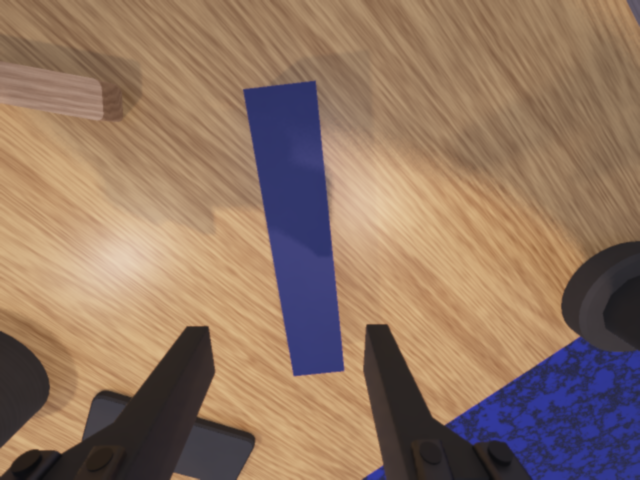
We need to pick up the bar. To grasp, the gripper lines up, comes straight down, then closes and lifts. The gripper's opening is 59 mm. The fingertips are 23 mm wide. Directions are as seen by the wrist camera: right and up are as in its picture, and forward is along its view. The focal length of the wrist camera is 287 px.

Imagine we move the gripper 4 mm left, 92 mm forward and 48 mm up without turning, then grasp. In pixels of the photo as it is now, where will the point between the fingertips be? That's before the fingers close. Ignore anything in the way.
(297, 232)

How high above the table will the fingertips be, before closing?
8 mm

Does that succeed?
Yes
